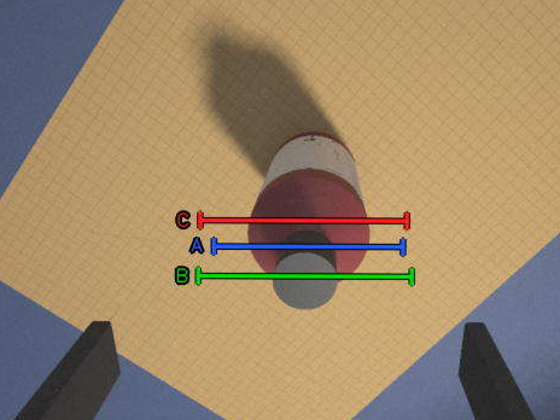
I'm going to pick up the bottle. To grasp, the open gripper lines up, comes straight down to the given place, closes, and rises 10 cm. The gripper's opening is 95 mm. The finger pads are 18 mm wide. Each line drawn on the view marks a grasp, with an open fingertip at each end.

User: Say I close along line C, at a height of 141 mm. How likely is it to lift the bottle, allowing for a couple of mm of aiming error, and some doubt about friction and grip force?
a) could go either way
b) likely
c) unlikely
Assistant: c
